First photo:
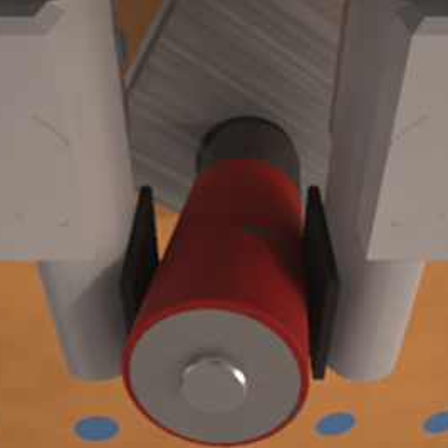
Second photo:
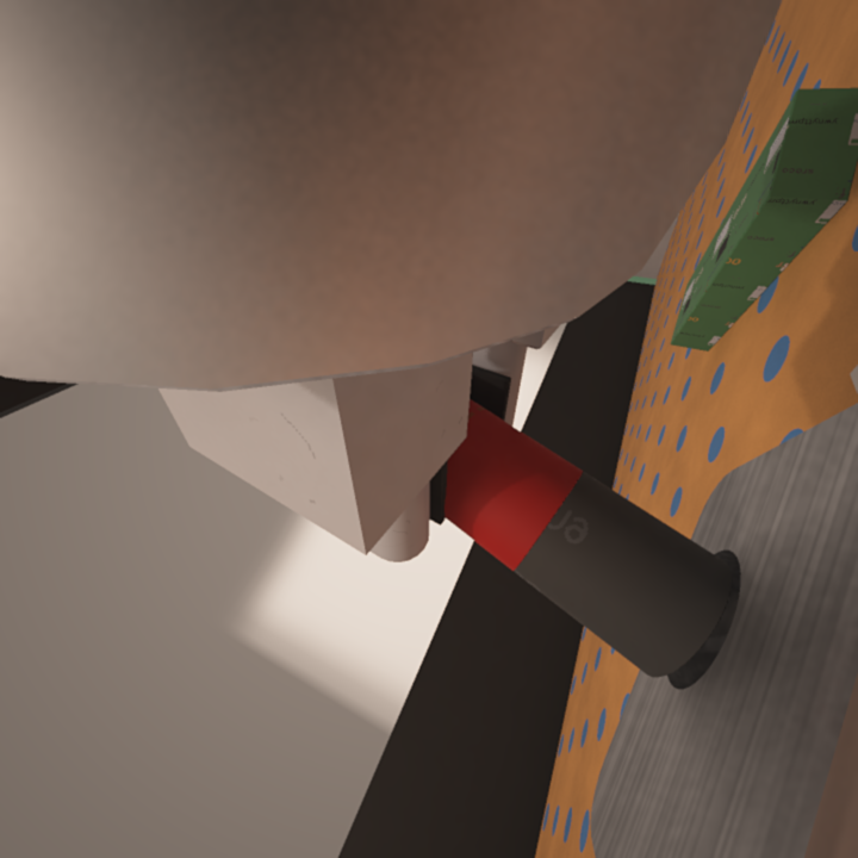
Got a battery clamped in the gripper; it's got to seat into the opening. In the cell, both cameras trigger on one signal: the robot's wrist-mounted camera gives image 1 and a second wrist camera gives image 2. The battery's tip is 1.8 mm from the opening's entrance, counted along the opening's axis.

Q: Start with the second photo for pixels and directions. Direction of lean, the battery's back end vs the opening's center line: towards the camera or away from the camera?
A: towards
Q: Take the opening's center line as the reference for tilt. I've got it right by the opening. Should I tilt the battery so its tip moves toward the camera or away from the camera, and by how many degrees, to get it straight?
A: Tip toward the camera, 3°
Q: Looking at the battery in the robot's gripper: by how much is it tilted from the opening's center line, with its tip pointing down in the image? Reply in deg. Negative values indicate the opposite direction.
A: 9
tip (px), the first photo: (251, 169)
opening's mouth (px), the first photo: (245, 164)
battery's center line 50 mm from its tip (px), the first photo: (230, 287)
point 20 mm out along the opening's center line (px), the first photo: (248, 212)
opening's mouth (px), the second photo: (699, 616)
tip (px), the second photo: (685, 617)
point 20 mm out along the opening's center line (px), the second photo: (572, 550)
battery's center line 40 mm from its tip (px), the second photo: (474, 468)
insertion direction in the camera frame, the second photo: [0.84, 0.39, -0.37]
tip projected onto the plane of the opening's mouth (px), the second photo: (697, 623)
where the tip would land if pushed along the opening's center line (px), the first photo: (251, 165)
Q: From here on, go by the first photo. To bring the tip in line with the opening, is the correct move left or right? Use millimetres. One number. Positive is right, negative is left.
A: -1
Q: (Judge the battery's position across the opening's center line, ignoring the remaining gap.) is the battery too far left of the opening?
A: no
